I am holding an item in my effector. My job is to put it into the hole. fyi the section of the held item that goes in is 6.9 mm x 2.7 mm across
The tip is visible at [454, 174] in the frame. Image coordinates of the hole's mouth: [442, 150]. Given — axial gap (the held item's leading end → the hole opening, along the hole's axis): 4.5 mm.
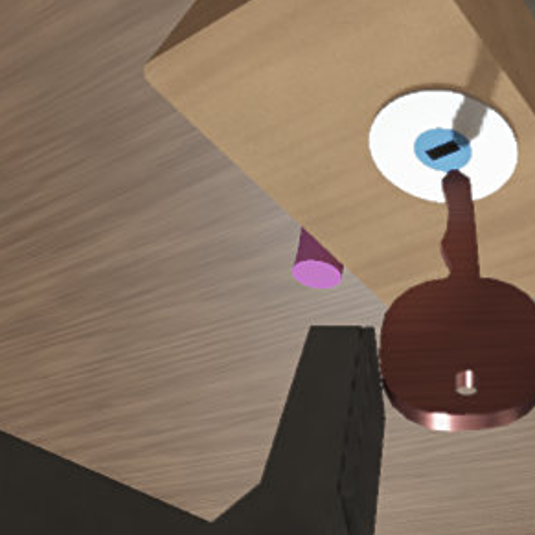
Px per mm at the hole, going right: 4.7
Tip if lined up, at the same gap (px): [439, 164]
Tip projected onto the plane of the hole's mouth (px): [456, 160]

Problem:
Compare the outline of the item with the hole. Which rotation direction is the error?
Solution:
Clockwise

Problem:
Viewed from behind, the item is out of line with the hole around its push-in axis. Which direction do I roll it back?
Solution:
Counterclockwise

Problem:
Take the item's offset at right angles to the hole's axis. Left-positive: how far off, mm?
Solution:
-3.3 mm

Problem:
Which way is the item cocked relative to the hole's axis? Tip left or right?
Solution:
Left

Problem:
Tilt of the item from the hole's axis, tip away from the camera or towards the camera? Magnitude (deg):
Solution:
Away, 7°

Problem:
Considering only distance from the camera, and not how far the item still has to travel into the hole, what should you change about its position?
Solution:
Move it closer to the camera

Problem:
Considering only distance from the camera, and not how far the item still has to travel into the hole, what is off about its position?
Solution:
It is too far from the camera
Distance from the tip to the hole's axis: 3.9 mm
